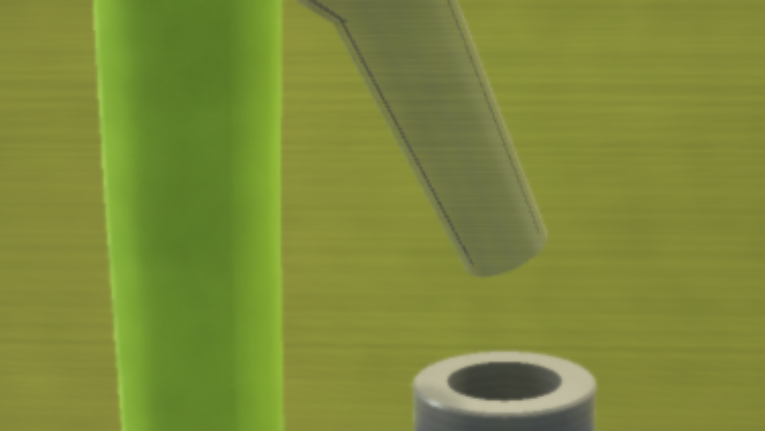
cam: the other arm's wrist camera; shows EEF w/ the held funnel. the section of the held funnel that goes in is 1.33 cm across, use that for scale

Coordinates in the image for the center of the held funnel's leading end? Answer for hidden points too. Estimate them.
(506, 250)
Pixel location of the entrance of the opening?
(504, 380)
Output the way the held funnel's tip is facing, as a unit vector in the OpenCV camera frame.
[0.38, 0.73, 0.57]
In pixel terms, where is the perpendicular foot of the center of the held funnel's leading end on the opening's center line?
(504, 251)
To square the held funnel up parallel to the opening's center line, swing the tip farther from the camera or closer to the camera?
closer
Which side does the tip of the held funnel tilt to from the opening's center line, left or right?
right
